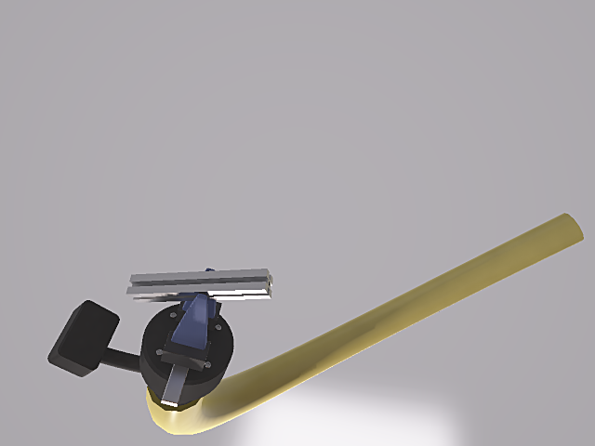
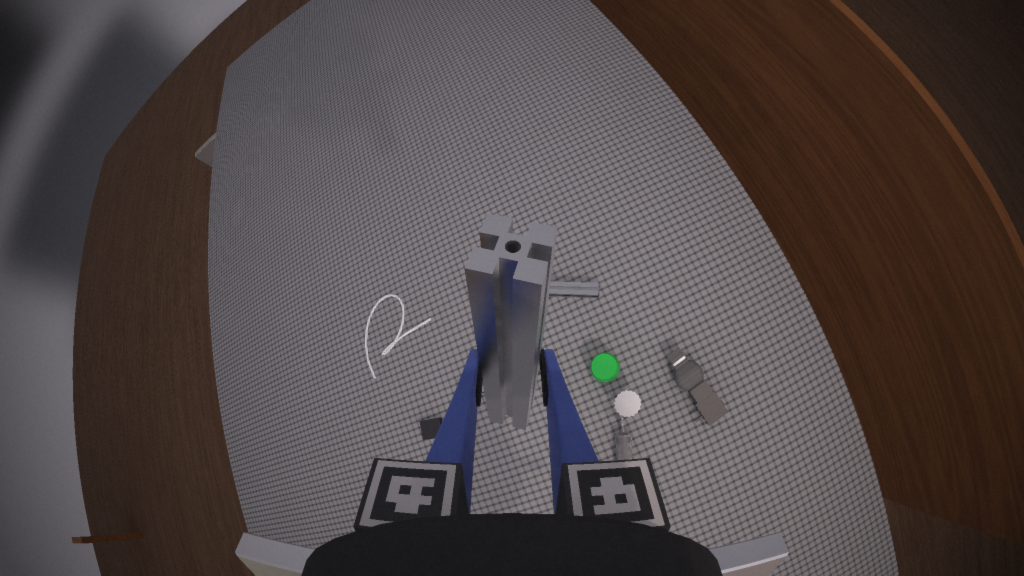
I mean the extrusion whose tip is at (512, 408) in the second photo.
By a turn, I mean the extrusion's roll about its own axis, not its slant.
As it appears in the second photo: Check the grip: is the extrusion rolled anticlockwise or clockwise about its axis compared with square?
Clockwise
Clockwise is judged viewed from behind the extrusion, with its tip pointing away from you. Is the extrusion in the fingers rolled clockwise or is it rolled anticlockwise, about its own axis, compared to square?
Clockwise
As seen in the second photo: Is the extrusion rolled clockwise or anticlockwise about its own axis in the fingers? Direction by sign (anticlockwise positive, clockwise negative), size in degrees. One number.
-14.9
